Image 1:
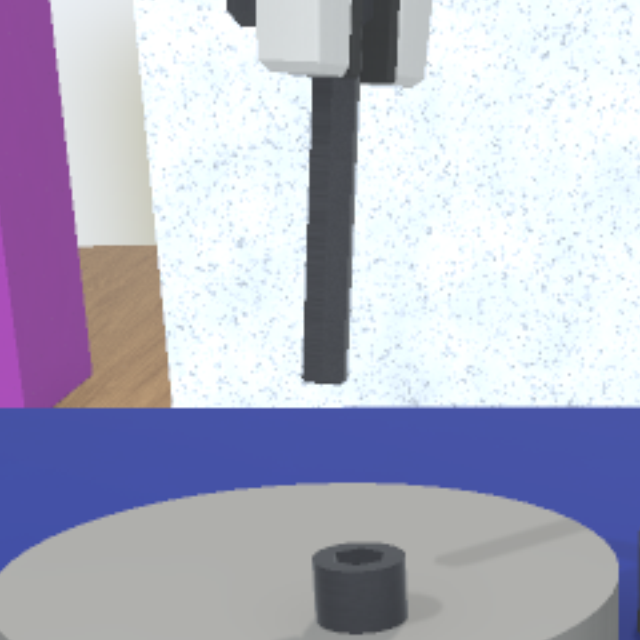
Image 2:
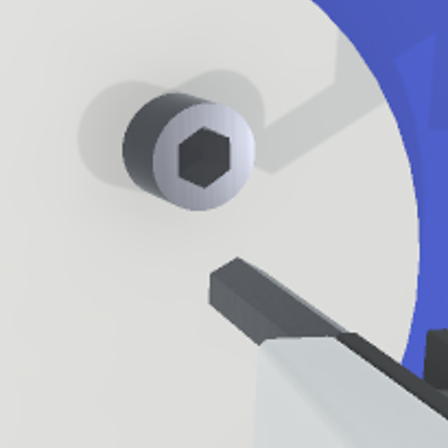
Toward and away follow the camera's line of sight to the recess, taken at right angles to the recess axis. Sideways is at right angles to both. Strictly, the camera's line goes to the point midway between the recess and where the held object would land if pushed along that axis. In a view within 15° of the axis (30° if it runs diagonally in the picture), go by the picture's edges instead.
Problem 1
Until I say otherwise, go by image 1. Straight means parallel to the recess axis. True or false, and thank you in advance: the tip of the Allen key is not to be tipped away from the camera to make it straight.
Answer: False

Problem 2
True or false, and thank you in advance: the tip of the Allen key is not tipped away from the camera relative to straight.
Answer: True

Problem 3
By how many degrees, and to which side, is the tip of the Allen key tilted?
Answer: 6° to the left

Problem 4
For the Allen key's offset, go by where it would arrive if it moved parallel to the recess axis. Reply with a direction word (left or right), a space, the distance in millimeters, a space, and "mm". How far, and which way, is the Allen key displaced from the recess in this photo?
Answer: left 3.3 mm

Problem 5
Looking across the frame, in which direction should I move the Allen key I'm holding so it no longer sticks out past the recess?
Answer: To the right.

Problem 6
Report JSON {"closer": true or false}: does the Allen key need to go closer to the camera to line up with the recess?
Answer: {"closer": true}
